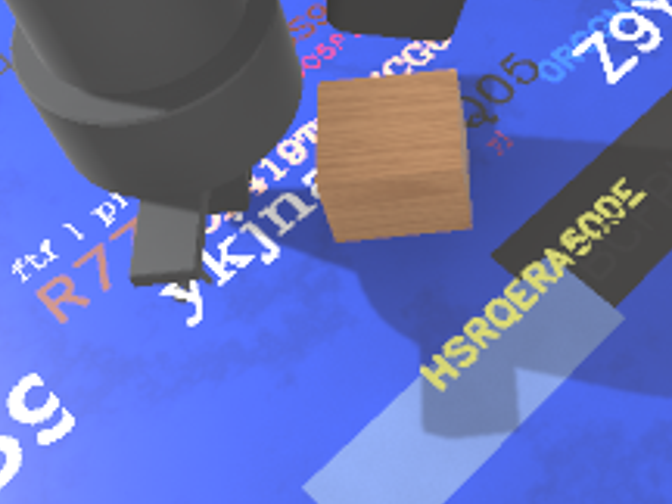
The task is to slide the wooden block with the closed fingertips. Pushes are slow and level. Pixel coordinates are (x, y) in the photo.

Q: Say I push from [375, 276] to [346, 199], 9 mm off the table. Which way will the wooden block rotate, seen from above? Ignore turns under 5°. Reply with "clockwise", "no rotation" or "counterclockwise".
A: clockwise
